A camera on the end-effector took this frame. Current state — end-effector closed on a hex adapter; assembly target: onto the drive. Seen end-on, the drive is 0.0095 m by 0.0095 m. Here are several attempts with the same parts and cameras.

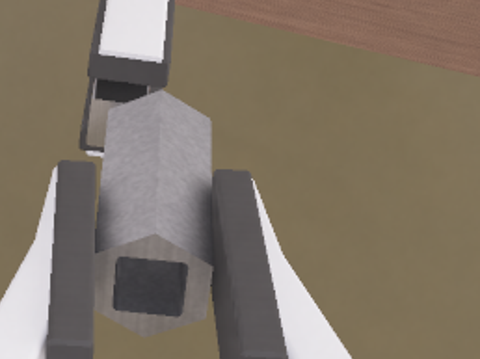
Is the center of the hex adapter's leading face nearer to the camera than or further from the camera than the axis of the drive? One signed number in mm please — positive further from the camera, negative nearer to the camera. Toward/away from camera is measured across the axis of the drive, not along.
-2.2
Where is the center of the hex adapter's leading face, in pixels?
(156, 137)
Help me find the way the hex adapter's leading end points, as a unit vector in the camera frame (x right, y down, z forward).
[0.11, -0.51, 0.86]

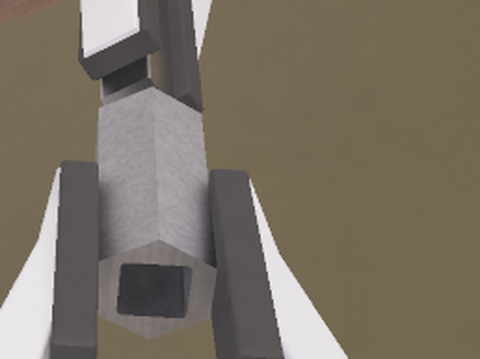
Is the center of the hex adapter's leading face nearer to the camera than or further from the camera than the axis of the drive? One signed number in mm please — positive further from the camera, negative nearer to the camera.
-0.9
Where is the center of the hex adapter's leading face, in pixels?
(147, 133)
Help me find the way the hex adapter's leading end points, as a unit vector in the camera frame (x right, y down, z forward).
[0.05, -0.54, 0.84]

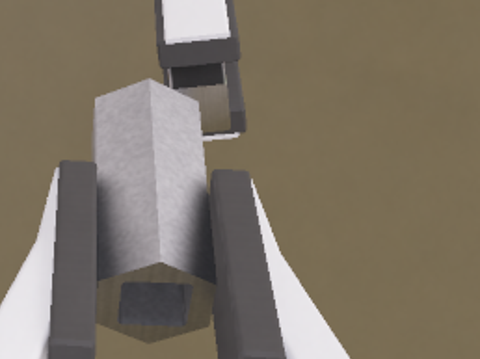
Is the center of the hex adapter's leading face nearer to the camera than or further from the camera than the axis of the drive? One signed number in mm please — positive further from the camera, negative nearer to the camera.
-3.6
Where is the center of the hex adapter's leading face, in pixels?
(144, 119)
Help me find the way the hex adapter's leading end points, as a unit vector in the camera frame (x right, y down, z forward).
[0.02, -0.67, 0.75]

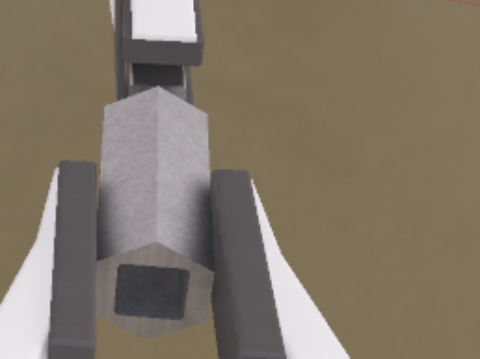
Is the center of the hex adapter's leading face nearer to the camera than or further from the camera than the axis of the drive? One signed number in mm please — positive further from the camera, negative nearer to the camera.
-1.2
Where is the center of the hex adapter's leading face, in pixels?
(153, 132)
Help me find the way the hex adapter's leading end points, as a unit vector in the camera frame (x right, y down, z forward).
[0.08, -0.55, 0.83]
